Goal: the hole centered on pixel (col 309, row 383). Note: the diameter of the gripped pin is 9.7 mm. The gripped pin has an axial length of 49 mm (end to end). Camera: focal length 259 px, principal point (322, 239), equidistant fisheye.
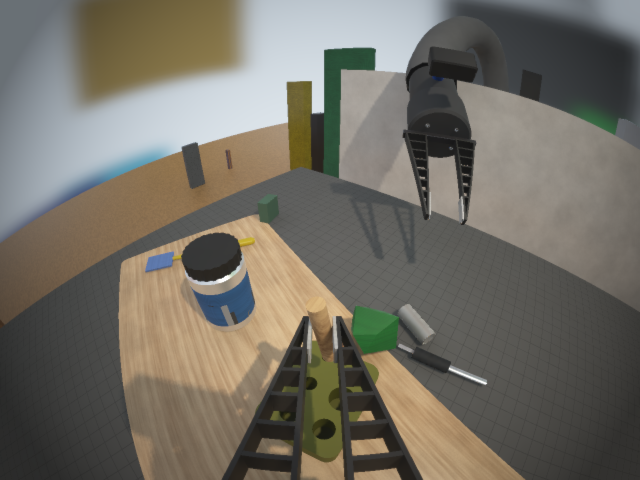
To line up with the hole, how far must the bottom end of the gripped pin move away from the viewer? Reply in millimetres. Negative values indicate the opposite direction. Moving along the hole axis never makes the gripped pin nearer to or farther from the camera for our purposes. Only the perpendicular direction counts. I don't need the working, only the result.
-8.3
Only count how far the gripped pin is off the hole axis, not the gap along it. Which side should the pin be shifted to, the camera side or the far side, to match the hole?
The camera side, 8.3 mm.
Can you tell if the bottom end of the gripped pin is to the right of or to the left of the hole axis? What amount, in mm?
Right, 13.3 mm
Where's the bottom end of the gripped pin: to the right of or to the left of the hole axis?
Right
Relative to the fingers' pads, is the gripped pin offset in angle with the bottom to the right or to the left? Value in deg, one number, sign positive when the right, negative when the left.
9
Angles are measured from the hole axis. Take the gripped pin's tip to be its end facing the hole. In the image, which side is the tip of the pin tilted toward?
Right
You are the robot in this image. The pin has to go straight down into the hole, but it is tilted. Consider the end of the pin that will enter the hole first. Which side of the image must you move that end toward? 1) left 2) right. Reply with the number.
1
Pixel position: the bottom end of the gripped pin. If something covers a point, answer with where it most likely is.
(330, 355)
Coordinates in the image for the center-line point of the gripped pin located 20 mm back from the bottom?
(325, 338)
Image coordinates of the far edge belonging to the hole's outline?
(309, 376)
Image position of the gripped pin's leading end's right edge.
(337, 354)
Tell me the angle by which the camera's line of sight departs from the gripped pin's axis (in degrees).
30°
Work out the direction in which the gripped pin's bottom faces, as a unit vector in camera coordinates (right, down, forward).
[0.16, 0.81, 0.57]
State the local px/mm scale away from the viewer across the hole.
1.3
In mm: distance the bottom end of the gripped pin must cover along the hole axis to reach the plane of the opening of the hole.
25.2 mm
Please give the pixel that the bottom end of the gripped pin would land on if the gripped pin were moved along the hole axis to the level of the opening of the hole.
(329, 372)
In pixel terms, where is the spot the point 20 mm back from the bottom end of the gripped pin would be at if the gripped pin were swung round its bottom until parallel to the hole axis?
(330, 337)
